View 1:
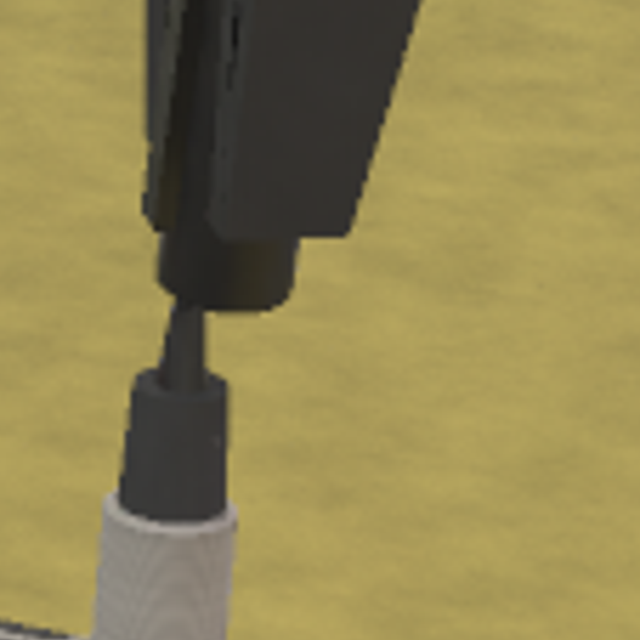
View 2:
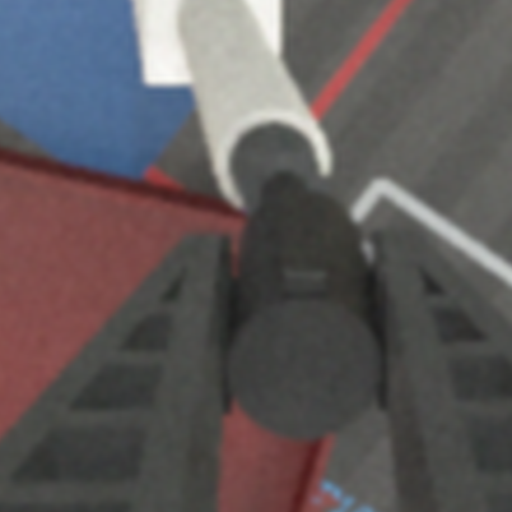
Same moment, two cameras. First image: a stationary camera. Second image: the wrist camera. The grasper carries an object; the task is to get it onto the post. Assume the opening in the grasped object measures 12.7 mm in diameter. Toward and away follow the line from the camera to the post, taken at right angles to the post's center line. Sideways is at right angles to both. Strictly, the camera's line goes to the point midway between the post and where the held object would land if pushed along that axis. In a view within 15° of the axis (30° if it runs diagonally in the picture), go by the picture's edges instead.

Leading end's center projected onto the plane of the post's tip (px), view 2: (299, 246)
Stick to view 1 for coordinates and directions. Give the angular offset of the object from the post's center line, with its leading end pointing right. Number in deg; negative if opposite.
-3
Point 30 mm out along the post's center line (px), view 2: (328, 299)
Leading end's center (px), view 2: (301, 251)
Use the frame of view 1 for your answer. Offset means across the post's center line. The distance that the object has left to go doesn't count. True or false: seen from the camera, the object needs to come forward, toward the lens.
True
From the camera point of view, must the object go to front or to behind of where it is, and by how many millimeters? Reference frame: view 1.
To front, 2 mm
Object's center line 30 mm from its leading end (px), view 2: (303, 345)
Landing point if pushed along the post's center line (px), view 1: (222, 299)
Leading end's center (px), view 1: (223, 284)
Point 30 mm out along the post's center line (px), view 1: (212, 35)
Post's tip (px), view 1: (188, 303)
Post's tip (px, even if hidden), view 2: (293, 214)
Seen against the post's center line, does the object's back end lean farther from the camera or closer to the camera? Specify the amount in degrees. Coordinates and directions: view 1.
Closer, 6°
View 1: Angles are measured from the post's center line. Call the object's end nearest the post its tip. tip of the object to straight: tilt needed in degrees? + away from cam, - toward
-6°
